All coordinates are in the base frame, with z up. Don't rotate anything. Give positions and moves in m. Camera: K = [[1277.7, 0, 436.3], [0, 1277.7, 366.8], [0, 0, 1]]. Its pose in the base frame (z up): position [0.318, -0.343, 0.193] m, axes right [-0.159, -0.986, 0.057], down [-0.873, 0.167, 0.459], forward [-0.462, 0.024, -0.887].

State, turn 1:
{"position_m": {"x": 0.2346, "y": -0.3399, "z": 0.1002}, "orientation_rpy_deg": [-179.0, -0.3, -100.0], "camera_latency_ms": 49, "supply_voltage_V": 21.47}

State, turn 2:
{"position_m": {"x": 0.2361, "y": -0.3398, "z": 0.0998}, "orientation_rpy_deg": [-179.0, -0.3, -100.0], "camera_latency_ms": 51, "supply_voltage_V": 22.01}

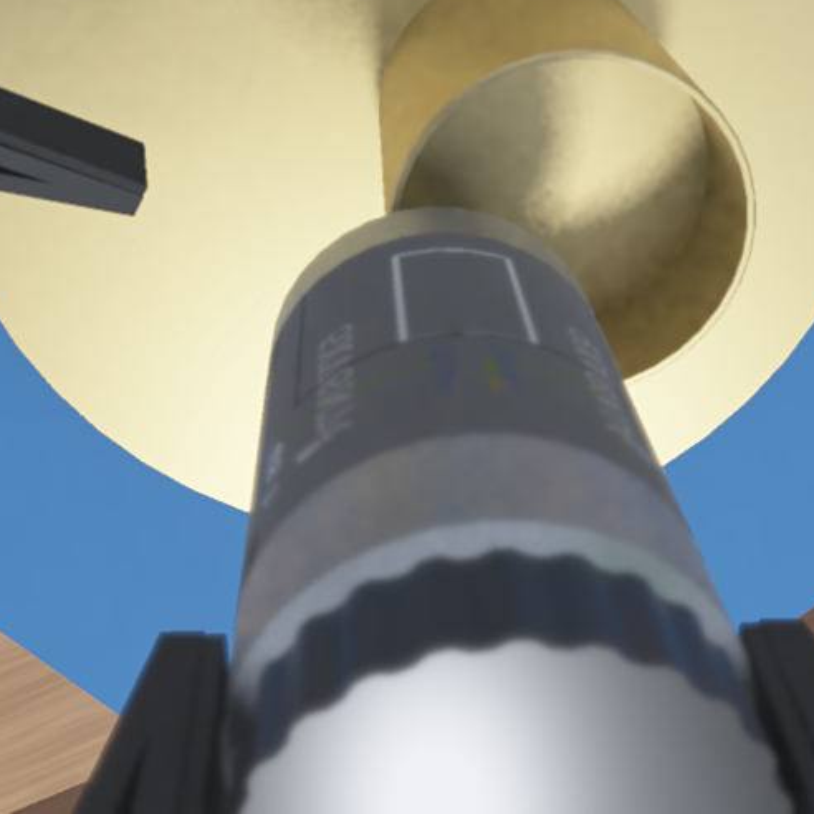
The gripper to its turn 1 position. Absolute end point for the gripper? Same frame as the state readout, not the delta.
{"x": 0.2346, "y": -0.3399, "z": 0.1002}
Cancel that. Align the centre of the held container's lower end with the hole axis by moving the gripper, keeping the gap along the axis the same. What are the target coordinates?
{"x": 0.2499, "y": -0.3622, "z": 0.0998}
